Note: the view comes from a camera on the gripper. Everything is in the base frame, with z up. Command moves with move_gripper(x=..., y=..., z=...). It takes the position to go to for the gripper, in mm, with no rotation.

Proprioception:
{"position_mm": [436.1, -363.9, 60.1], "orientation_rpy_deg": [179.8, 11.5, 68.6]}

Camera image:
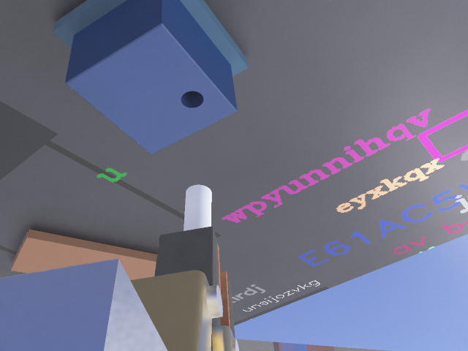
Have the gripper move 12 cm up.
move_gripper(x=436.1, y=-363.9, z=180.1)
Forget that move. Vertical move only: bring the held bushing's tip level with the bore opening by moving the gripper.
move_gripper(x=436.1, y=-363.9, z=25.1)
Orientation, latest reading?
[179.8, 11.5, 68.6]
